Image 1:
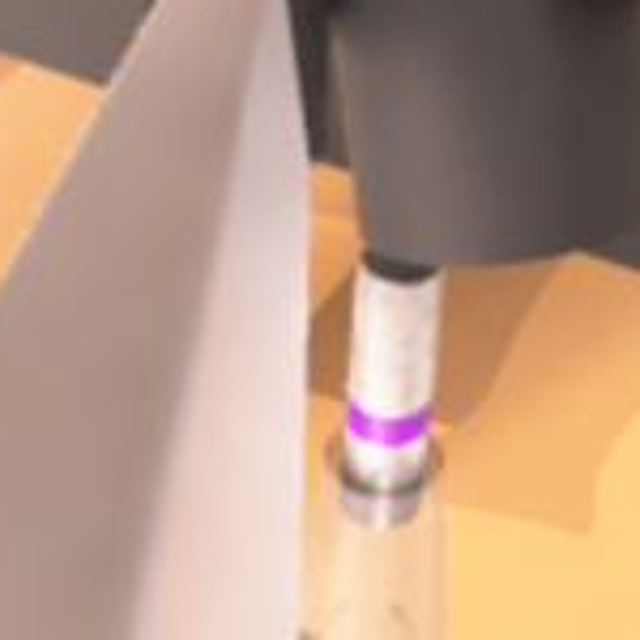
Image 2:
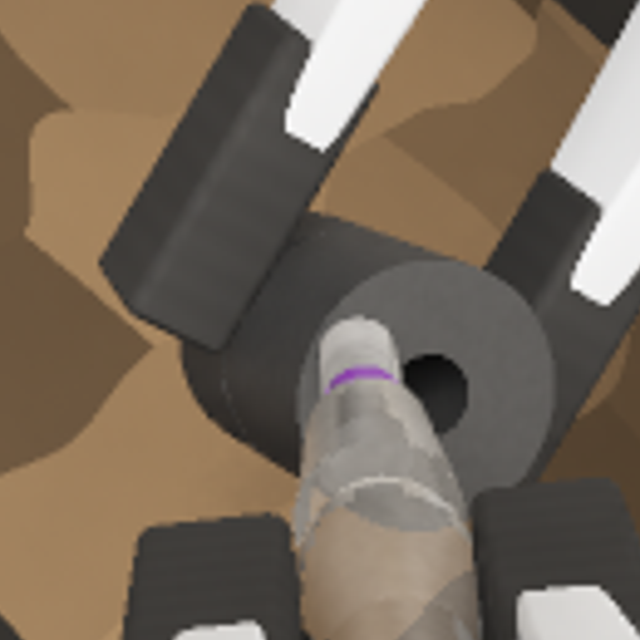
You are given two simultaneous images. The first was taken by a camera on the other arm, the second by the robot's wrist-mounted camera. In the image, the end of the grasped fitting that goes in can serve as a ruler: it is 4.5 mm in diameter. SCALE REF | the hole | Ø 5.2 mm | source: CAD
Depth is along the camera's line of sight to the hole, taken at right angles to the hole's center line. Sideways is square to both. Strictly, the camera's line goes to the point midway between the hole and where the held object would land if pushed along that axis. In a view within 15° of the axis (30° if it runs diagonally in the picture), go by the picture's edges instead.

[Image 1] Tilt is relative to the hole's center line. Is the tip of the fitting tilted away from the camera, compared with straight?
No
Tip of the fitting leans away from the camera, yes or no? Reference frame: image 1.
No
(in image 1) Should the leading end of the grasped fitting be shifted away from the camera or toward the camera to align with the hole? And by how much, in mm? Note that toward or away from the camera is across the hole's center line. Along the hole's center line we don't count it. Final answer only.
Away, 0.2 mm
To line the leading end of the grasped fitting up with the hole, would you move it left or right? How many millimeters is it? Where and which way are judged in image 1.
Right, 6.1 mm
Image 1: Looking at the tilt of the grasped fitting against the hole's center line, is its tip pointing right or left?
Right
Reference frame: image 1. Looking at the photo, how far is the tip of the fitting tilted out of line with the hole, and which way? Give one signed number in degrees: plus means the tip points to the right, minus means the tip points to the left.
10.5°
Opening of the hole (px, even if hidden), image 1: x=513, y=209
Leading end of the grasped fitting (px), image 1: x=401, y=259
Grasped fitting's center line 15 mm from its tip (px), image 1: x=381, y=487
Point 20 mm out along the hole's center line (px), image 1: x=555, y=571
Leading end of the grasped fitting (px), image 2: x=357, y=353
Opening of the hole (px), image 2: x=428, y=396
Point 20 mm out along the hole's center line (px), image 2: x=570, y=465
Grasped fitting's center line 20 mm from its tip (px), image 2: x=374, y=484
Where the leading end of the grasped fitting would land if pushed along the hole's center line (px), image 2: x=346, y=348
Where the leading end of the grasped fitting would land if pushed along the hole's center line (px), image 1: x=397, y=226
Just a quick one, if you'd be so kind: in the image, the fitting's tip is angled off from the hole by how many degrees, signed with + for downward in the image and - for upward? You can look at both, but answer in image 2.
-16.4°
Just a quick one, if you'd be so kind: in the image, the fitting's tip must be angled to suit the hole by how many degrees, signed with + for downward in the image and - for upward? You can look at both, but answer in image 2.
+16.4°
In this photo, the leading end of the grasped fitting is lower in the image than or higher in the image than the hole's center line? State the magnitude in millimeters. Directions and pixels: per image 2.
Higher, 0.4 mm
